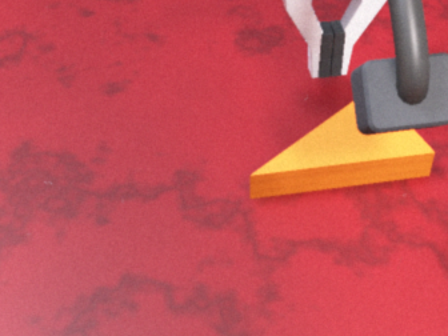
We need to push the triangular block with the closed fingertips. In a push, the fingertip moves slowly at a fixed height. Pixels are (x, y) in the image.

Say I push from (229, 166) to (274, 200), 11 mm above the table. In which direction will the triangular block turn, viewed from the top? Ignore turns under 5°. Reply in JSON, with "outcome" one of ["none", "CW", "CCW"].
{"outcome": "CCW"}
